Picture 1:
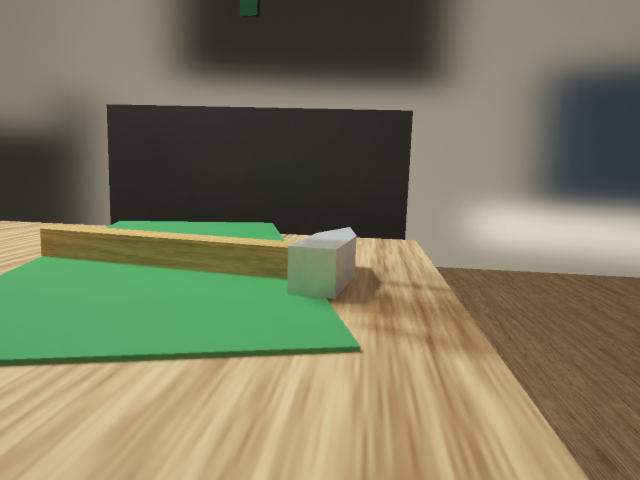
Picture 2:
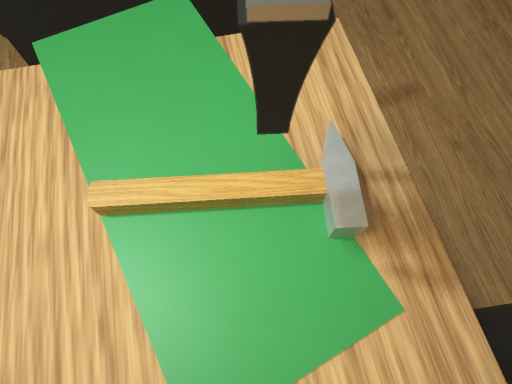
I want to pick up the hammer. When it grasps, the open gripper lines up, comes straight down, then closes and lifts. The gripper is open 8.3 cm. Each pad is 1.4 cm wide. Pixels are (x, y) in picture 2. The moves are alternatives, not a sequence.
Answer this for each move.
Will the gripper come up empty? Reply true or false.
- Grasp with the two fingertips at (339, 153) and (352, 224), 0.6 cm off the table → true
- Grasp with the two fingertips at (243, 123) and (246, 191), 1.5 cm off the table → true
